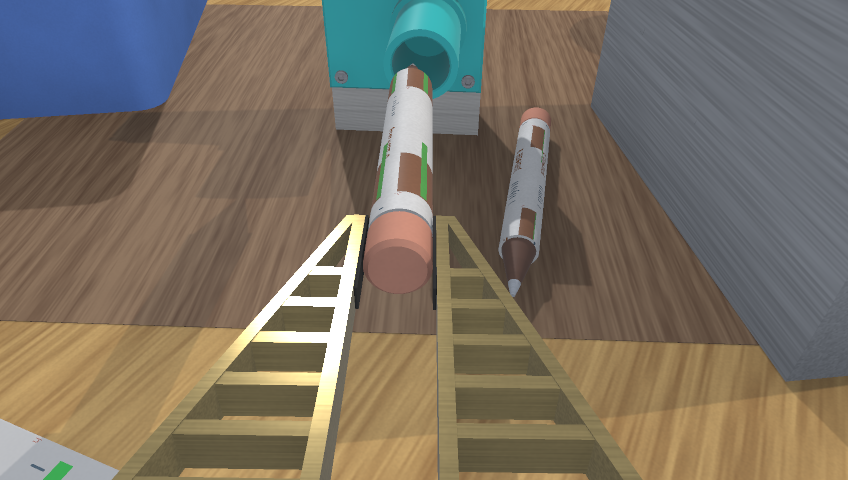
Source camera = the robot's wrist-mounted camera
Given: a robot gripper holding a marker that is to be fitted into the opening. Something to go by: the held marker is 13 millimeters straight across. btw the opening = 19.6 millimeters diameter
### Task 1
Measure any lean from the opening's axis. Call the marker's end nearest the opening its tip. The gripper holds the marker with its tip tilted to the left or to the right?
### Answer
The tip is tilted to the left.
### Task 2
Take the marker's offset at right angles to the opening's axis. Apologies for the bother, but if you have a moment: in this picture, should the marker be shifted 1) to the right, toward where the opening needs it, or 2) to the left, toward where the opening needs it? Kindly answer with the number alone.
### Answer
1
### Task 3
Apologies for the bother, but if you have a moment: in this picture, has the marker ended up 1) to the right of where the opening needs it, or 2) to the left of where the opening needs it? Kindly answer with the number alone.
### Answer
2
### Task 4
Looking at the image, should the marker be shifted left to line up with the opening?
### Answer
No
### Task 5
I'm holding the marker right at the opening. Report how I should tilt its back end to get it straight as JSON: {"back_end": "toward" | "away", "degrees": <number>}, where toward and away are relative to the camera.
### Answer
{"back_end": "away", "degrees": 5}
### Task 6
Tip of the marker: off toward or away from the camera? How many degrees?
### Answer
Away, 5°
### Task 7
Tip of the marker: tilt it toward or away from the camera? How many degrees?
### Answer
Toward, 5°
